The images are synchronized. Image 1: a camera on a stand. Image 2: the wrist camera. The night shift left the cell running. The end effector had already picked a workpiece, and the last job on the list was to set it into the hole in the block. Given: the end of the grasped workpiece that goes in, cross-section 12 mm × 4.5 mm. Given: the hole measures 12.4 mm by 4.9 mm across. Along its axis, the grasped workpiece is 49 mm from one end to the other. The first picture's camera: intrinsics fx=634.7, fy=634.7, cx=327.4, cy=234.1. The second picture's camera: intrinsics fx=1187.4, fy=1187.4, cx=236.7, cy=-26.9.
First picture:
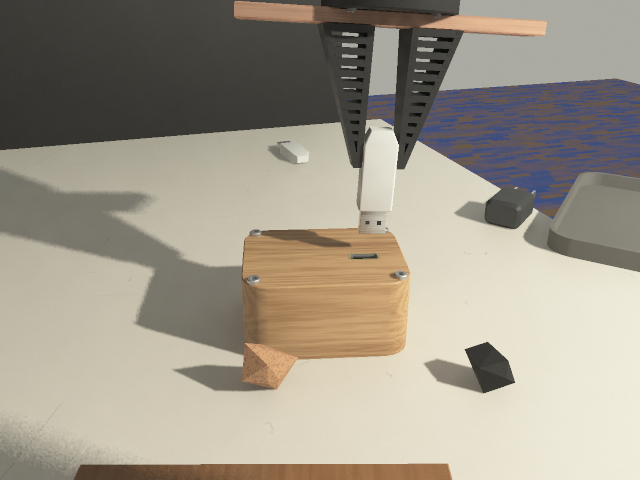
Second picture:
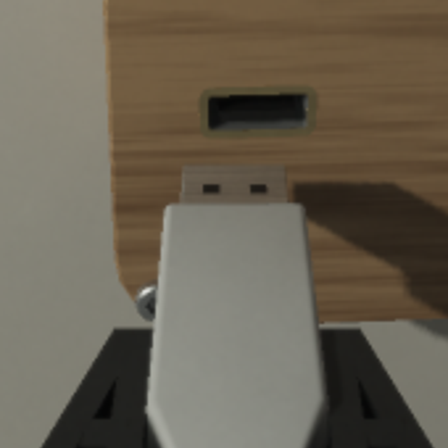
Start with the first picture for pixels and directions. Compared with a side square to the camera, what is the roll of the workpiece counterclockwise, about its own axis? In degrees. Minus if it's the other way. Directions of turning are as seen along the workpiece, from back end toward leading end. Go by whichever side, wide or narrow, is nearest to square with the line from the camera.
11
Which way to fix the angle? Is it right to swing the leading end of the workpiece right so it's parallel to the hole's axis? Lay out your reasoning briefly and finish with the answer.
Leading end at [371, 232]
30 mm back along its center line: [377, 170]
If it were straight, that would be at [374, 169]
The difference has a component of 3.4 px right
At about 2.29 px/mm, that's 3.4 / 2.29 = 1.5 mm
Its back end leans asin(1.5 / 30) = 3° that way, so its leading end points left
Answer: Yes
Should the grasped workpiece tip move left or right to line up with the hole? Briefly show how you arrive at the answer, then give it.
Leading end at [371, 232], hole at [363, 256]
Gap along the axis ≈ 10.7 mm
Pushed straight in, it lands at [370, 253]
Its miss has a component of 6.4 px right
Scale that way ≈ 2.17 px/mm
Offset = 6.4 / 2.17 = 2.9 mm
Answer: Left
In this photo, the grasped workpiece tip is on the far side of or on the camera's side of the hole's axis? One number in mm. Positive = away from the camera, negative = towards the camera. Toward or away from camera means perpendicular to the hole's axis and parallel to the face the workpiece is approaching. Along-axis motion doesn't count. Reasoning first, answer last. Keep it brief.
The first picture: leading end at [371, 232], hole at [363, 256]
The second picture: leading end at [234, 180], hole at [258, 112]
Let g be the gap along the axis, d the offset away from the first picture's camera, and s the offset to the right in the first picture
s ≈ 3.0 mm
In the first picture it looks 11.2 mm out along the axis: 0.9 g + 0.45 d = 11.2
In the second picture it looks 7.5 mm out along the axis: 0.47 g + 0.84 d - 0.26 s = 7.5
Solving: g = 10.4 mm, d = 4.0 mm
Answer: 4.0
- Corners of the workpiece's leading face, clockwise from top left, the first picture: [357, 229], [383, 230], [385, 234], [359, 234]
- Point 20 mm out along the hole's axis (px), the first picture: [365, 216]
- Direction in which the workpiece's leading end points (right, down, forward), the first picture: [-0.06, 0.90, 0.42]
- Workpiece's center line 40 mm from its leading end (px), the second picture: [237, 420]
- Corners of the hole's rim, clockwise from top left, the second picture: [208, 95], [308, 93], [307, 127], [208, 130]
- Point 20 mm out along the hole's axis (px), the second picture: [271, 198]
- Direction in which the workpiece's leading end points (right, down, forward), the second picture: [-0.01, -0.35, 0.94]
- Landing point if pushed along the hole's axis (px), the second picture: [229, 136]
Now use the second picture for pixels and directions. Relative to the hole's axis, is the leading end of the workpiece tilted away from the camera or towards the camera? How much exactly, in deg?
Away, 1°
